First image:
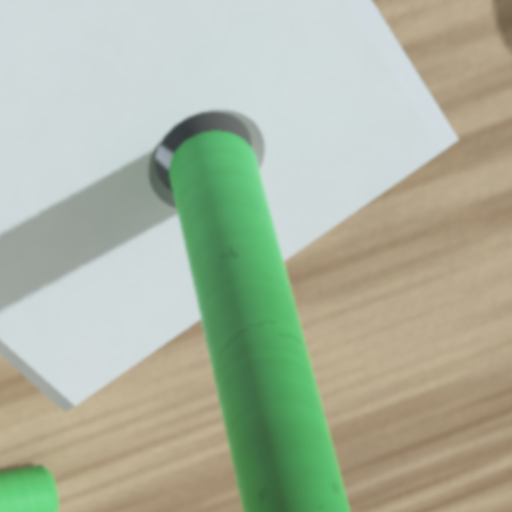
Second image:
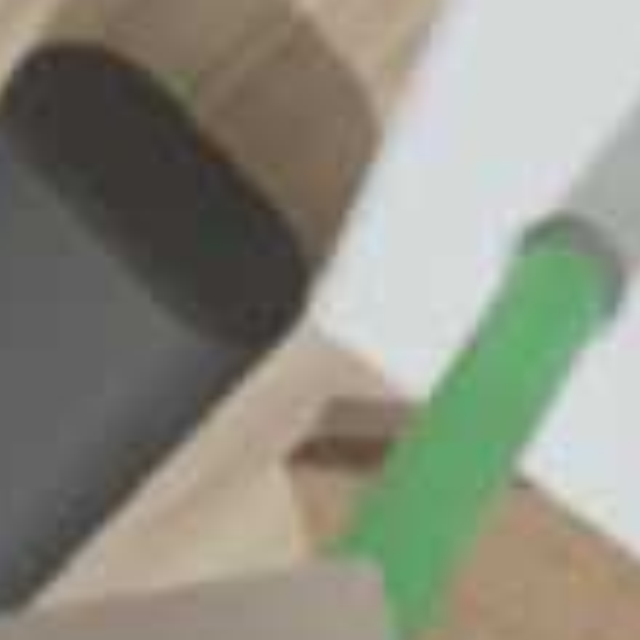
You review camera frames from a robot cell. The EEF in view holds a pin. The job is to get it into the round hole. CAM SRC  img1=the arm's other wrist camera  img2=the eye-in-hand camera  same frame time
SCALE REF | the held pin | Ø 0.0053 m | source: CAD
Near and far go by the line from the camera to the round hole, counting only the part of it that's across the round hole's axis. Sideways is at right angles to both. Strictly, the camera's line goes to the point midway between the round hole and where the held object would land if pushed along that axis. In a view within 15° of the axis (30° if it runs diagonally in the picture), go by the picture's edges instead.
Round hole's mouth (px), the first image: (207, 161)
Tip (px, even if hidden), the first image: (212, 163)
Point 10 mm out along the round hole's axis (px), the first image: (264, 271)
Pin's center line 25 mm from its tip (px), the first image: (281, 450)
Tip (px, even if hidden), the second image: (559, 288)
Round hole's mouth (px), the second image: (564, 278)
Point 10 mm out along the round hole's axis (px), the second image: (467, 375)
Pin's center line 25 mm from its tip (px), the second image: (397, 555)
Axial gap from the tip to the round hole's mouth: 0.6 mm
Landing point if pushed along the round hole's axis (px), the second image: (564, 283)
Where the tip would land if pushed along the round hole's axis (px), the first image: (208, 157)
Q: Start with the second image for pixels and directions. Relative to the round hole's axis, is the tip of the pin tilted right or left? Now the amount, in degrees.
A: Left, 7 degrees
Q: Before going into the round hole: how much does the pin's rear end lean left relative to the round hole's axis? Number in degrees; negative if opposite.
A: -7
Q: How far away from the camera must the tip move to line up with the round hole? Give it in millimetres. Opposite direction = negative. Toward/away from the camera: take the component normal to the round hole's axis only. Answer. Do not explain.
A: -0.2
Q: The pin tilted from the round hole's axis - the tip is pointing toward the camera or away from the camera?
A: Away
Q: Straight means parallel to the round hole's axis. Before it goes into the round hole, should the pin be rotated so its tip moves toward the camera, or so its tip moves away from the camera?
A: It should be rotated so its tip moves toward the camera.
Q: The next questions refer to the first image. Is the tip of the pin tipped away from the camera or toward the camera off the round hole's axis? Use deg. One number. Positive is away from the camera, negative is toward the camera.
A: 8
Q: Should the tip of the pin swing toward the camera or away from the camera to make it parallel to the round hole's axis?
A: Toward
